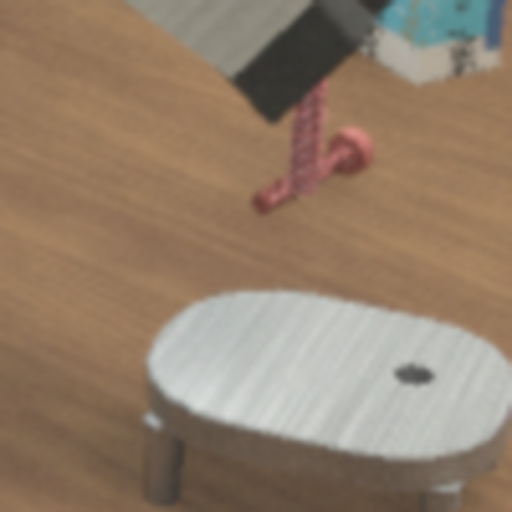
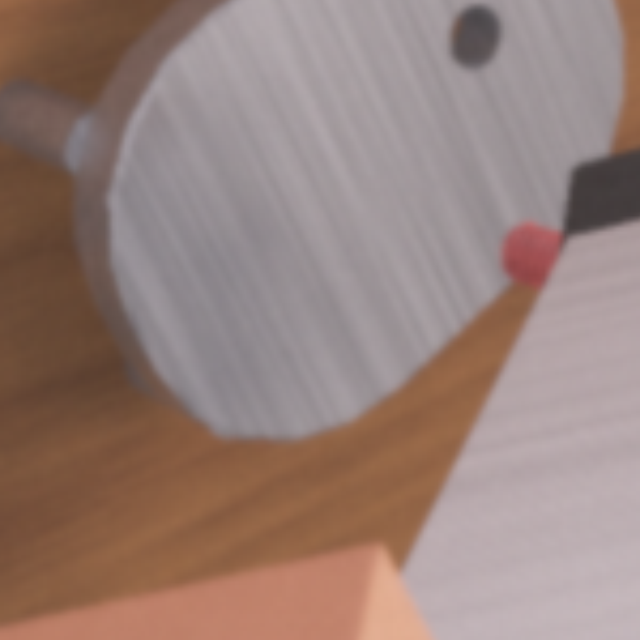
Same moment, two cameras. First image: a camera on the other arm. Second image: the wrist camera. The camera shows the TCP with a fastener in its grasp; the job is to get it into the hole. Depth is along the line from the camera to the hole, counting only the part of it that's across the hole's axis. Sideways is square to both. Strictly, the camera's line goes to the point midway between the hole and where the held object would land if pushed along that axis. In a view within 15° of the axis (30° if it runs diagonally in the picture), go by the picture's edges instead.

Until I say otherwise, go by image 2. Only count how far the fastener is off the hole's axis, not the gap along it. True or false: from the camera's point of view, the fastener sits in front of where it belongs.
True
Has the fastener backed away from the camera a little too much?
No
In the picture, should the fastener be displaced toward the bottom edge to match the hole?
No
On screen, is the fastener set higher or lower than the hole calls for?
lower
